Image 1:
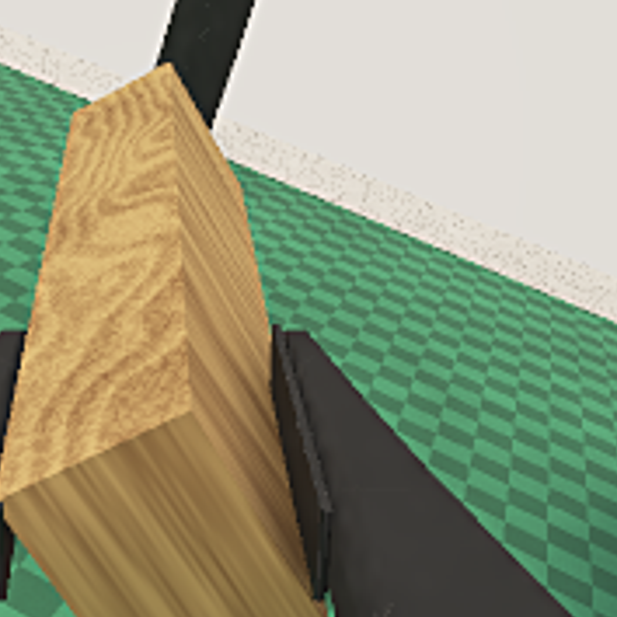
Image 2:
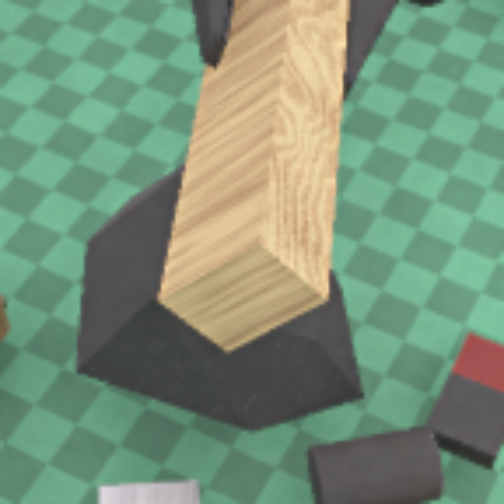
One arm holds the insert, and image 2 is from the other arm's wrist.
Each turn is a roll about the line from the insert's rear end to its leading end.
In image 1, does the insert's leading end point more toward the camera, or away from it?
Away

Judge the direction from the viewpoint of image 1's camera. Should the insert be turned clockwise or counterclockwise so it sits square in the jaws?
Clockwise
